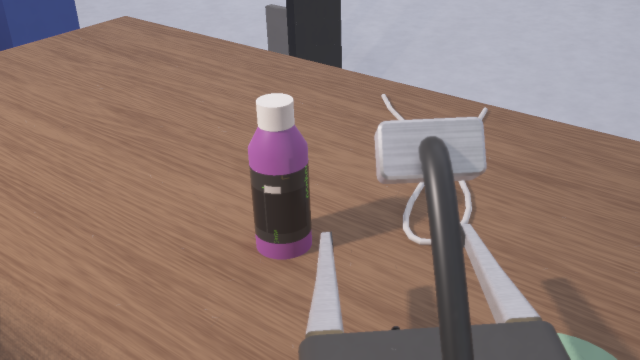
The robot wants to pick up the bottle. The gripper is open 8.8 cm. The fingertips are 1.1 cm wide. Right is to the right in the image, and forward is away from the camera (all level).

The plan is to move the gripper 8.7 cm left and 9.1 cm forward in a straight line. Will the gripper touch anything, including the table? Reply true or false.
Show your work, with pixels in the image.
Path of the gripper's tip: (395, 233) to (276, 174)
Height above the table: 6.2 cm to 6.2 cm
Nothing is in the way.
Answer: false
